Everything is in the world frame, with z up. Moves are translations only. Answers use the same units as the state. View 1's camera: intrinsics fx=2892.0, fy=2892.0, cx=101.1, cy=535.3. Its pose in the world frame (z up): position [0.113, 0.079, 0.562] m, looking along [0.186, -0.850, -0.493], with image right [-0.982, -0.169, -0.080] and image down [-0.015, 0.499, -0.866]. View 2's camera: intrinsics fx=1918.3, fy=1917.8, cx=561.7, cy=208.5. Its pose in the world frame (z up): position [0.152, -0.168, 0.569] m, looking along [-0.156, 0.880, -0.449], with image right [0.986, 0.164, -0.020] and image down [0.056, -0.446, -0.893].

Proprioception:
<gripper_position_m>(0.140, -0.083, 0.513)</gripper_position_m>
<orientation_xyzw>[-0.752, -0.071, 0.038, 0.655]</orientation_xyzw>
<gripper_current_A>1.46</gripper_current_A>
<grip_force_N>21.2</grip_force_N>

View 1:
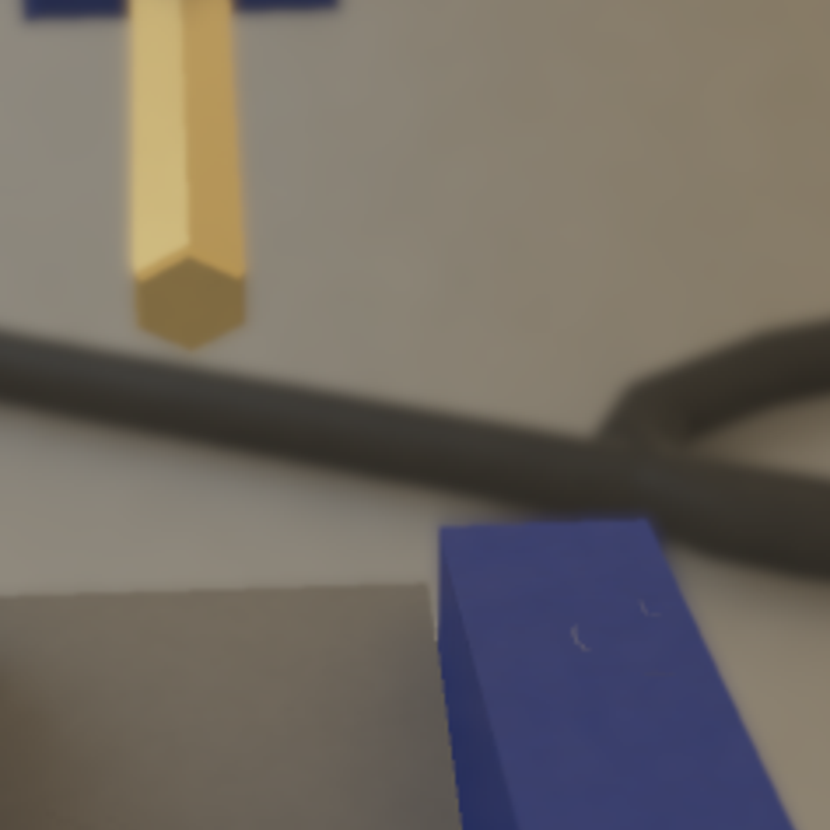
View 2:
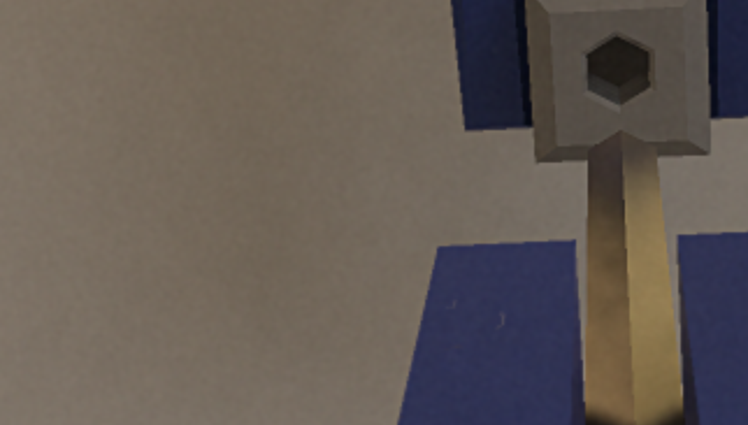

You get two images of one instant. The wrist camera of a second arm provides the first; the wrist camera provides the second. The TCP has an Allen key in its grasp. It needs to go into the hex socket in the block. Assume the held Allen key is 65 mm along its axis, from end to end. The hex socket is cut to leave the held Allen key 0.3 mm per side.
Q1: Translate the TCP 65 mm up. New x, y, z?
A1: (0.140, -0.083, 0.578)
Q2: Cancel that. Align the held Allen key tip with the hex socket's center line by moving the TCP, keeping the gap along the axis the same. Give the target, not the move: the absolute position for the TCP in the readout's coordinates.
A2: (0.140, -0.083, 0.513)
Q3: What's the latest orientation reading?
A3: [-0.752, -0.071, 0.038, 0.655]
